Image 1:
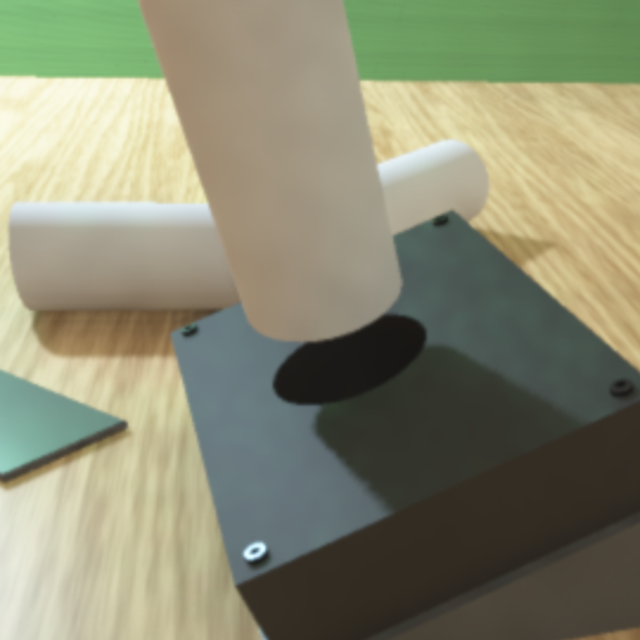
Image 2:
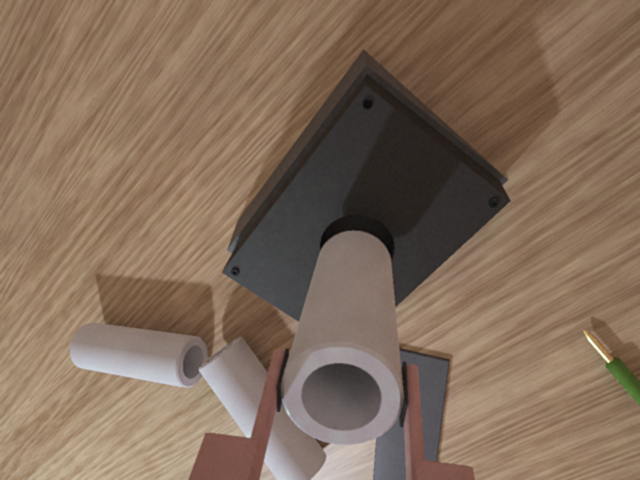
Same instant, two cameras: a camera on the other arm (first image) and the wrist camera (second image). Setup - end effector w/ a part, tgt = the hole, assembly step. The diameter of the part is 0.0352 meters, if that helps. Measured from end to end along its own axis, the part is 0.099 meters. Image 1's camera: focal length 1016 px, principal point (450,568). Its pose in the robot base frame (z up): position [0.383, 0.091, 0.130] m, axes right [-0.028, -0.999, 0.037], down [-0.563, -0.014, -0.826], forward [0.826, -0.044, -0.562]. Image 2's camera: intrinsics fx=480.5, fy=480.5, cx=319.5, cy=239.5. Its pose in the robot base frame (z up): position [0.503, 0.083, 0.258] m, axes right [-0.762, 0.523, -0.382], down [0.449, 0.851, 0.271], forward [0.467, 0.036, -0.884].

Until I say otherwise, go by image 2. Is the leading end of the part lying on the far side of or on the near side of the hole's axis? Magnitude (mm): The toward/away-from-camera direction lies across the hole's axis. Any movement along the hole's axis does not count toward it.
0.5 mm to the far side
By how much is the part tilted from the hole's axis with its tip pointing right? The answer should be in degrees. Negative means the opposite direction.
0
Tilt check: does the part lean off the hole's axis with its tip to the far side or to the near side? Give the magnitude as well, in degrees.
10 degrees to the far side
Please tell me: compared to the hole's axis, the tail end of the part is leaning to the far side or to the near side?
near side
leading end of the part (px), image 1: (323,295)
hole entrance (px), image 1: (348,357)
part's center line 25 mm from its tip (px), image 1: (294,188)
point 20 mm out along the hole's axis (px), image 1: (316,279)
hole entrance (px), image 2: (357,248)
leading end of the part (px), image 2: (354,265)
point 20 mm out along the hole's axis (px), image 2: (355,269)
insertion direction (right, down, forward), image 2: [0.11, -0.49, 0.86]
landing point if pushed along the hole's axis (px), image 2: (355,248)
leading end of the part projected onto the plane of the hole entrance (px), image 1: (348,356)
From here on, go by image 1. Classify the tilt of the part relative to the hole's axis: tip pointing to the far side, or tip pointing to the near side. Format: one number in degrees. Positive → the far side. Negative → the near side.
+8
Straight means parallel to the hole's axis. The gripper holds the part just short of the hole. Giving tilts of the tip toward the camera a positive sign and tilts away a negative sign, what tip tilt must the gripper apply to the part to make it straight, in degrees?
+8°
